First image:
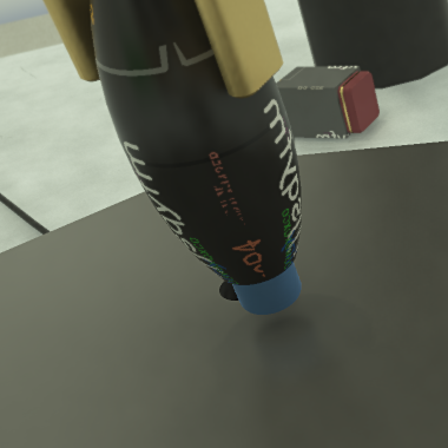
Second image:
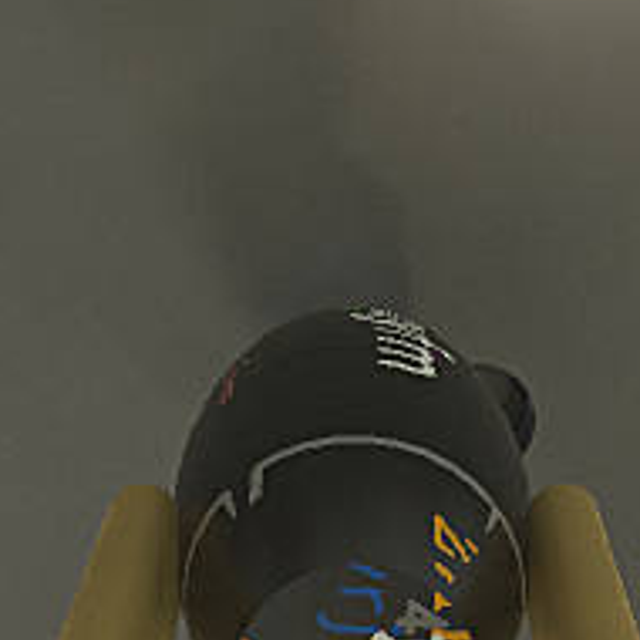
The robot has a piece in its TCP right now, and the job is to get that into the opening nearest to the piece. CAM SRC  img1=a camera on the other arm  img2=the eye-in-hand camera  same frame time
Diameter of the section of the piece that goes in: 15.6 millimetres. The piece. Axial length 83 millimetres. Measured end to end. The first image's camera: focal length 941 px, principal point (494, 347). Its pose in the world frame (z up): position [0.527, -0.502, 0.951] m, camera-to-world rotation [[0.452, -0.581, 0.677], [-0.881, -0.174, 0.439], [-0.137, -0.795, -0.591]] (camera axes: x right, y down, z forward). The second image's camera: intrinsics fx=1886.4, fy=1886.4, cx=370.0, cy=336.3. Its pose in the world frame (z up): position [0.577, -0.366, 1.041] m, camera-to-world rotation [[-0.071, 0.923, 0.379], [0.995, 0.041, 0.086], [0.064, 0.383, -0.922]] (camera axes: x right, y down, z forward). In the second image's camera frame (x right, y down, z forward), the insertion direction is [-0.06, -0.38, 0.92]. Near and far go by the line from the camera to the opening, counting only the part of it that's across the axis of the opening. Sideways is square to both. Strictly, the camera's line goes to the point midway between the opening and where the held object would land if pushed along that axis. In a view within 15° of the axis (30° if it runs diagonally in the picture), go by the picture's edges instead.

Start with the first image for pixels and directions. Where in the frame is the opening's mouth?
(250, 283)
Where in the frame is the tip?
(271, 294)
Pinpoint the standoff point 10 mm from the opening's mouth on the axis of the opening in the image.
(239, 250)
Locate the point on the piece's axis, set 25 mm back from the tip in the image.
(239, 212)
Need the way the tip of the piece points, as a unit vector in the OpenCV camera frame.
[0.14, 0.72, 0.68]
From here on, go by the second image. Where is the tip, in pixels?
(349, 368)
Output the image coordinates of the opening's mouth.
(470, 423)
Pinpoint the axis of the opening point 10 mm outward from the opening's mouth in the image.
(479, 458)
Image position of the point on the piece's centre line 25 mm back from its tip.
(350, 436)
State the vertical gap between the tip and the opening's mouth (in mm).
5
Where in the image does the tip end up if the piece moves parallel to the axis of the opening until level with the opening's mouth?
(346, 351)
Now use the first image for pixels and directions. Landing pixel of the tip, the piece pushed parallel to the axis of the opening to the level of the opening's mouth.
(277, 312)
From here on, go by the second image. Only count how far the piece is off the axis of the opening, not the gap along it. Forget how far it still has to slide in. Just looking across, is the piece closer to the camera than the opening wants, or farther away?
closer
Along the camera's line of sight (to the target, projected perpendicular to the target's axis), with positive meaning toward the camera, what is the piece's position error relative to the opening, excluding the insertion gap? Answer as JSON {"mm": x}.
{"mm": 13}
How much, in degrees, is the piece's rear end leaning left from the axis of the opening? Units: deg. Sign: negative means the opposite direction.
1
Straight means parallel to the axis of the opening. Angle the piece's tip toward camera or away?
toward
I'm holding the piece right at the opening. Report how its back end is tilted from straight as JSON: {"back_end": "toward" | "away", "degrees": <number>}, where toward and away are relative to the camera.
{"back_end": "toward", "degrees": 7}
